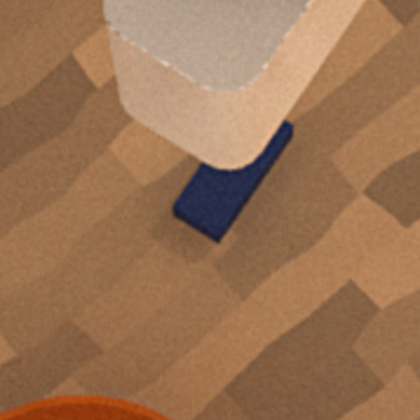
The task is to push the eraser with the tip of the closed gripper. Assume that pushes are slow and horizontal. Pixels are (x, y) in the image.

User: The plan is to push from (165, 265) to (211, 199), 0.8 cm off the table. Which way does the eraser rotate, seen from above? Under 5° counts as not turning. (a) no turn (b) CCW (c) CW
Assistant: a
